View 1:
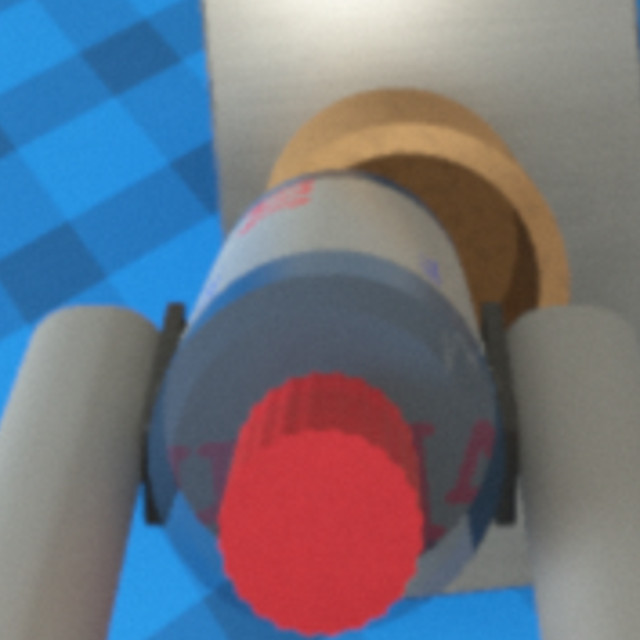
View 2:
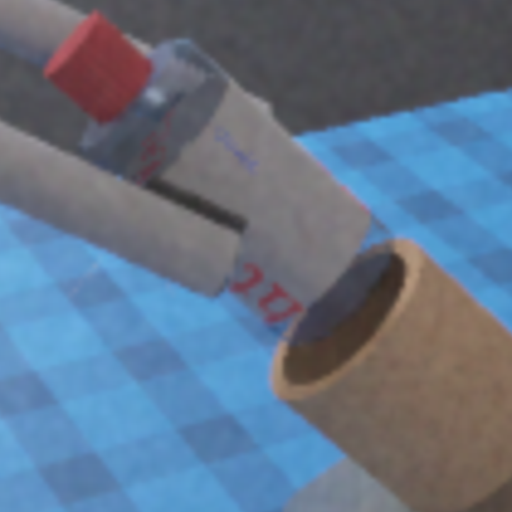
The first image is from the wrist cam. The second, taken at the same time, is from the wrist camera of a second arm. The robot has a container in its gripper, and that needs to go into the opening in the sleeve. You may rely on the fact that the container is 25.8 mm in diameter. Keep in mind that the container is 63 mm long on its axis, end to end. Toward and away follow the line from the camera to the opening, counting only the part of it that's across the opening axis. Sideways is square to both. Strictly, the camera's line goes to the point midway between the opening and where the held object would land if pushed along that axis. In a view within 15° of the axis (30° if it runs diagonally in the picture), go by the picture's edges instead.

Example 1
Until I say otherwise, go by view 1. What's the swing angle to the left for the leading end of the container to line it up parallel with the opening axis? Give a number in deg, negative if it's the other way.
1
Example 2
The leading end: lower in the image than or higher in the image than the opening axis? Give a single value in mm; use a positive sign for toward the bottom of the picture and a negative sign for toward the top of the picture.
0.2
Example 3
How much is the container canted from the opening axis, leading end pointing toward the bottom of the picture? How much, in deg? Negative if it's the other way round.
0
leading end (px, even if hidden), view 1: (339, 288)
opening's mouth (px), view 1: (407, 285)
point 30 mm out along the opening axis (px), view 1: (422, 372)
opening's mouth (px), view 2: (342, 318)
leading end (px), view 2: (343, 292)
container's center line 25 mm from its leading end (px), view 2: (240, 198)
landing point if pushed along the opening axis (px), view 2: (344, 293)
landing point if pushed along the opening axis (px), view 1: (339, 287)
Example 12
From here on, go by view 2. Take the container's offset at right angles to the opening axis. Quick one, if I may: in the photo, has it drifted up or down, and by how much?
Up, 3.3 mm
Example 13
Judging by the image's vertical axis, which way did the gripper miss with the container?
Up
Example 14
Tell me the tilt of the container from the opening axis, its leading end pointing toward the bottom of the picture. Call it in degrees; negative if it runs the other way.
1
